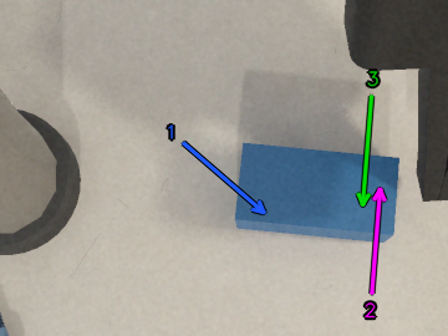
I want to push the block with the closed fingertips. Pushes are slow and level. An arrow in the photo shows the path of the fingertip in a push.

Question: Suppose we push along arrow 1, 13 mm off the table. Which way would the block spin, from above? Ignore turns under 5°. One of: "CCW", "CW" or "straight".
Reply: CCW
